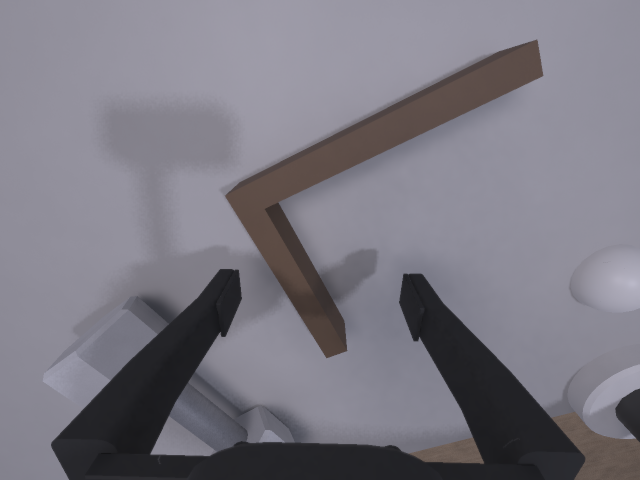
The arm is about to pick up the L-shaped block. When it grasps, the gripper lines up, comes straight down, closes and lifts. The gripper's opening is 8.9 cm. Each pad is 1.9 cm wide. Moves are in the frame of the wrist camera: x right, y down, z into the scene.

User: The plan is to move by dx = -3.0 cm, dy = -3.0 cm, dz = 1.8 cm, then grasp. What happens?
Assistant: It's held firmly, and lifts cleanly.
